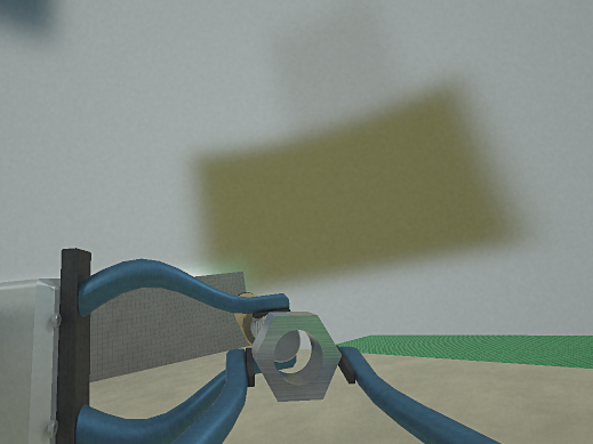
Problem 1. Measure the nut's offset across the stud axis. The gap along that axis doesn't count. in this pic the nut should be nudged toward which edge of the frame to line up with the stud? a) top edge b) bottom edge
a

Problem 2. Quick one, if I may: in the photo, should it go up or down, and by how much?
Up, 2.4 mm

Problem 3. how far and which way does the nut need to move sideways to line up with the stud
2.6 mm left

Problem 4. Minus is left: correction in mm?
-2.6 mm
